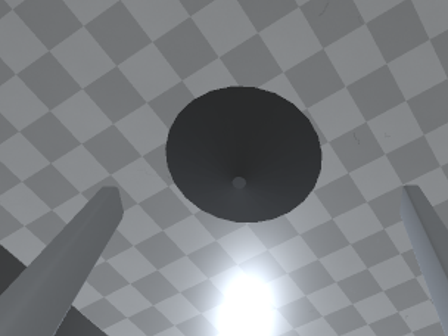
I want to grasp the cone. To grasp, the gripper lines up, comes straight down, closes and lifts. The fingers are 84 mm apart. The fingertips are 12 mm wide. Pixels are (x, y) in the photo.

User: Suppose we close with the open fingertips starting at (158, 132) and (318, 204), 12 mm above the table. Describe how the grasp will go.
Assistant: It slips out of the fingers as they lift.
